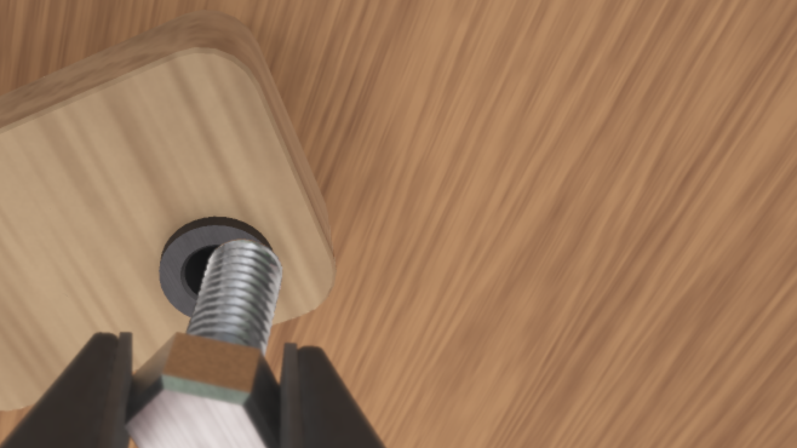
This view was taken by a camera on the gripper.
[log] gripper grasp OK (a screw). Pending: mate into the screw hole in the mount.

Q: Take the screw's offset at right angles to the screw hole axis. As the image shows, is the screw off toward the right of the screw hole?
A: Yes

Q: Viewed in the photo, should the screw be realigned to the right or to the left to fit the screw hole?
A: Left

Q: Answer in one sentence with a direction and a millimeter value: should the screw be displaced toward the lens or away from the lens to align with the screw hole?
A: It should be displaced 18.5 mm away from the lens.

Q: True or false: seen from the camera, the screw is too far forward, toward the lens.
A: True

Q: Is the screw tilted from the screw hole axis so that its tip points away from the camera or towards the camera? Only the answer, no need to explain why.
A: Towards

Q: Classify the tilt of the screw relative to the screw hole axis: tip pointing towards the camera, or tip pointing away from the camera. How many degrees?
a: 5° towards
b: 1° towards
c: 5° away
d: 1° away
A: a

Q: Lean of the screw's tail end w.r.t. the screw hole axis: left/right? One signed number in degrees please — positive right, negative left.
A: -9

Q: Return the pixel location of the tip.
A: (246, 268)

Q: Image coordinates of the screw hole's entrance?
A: (217, 276)

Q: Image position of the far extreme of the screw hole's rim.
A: (216, 303)

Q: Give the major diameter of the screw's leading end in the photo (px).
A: 73 px

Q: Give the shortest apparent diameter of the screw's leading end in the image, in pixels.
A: 57 px

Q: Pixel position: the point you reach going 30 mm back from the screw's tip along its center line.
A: (198, 439)

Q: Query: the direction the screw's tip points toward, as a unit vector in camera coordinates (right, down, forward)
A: [0.21, -0.62, 0.76]

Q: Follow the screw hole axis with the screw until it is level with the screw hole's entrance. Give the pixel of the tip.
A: (247, 177)
